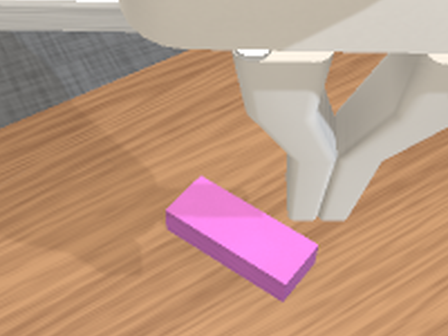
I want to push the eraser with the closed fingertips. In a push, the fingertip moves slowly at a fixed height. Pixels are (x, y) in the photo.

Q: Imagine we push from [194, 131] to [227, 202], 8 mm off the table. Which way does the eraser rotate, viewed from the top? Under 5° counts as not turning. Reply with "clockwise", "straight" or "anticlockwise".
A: anticlockwise
